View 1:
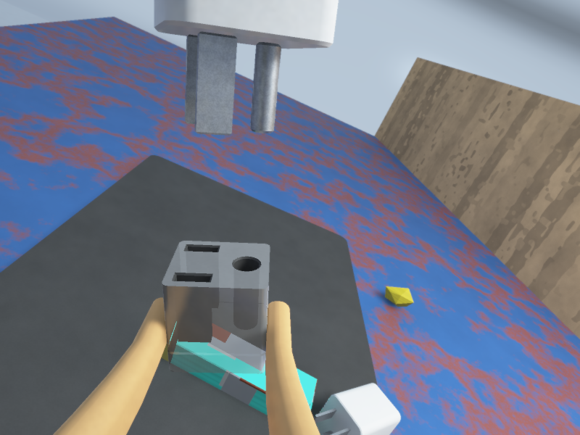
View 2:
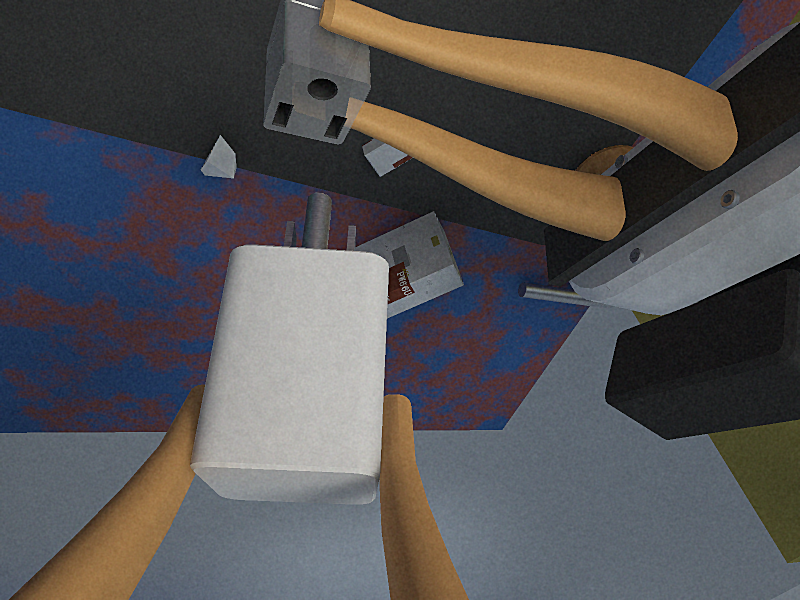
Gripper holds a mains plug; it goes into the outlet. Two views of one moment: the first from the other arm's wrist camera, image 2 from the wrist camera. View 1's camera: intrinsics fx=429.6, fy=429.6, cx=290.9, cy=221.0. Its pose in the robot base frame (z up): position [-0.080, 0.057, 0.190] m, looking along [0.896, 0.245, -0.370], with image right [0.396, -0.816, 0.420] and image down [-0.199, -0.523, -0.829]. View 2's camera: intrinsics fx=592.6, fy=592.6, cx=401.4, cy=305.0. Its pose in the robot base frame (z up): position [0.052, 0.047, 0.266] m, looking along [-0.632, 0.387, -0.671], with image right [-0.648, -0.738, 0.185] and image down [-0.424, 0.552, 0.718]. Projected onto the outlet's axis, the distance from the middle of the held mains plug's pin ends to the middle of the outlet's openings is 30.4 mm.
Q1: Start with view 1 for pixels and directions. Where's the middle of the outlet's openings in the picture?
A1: [220, 262]
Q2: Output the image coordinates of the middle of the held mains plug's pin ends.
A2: [232, 130]
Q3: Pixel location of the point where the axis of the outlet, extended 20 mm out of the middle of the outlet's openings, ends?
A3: [219, 179]
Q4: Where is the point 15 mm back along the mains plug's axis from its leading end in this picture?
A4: [237, 47]
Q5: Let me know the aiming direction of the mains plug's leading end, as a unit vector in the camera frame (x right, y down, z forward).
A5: [-0.11, 0.94, 0.32]
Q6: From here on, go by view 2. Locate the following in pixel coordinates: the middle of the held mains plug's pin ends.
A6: [321, 216]
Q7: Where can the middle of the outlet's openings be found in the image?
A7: [315, 107]
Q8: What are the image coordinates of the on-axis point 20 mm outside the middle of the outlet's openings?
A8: [315, 180]
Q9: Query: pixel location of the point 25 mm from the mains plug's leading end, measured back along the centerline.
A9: [309, 326]
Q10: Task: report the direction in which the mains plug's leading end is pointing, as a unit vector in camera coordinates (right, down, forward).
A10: [0.03, -0.88, 0.47]
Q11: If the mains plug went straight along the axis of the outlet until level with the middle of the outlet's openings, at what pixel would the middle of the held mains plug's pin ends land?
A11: [321, 99]
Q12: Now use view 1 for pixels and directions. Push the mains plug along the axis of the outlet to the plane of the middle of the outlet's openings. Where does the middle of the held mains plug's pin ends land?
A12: [232, 264]
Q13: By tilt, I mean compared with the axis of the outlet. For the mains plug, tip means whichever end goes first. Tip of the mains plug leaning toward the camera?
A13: Yes
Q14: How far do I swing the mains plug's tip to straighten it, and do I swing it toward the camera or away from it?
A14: 5.8°, away from the camera
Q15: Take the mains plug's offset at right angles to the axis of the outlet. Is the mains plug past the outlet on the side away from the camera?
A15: No
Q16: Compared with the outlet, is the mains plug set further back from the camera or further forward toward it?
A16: Further forward
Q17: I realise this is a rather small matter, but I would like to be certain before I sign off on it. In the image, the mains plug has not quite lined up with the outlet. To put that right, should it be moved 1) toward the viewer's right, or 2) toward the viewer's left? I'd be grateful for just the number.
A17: 2
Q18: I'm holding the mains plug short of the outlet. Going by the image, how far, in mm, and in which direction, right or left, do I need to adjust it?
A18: 2.7 mm, left
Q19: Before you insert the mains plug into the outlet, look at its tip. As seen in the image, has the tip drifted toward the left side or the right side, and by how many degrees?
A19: The left side, 3.5 degrees
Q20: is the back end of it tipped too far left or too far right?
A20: right
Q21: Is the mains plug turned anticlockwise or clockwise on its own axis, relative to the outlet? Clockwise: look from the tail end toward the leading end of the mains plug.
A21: Anticlockwise
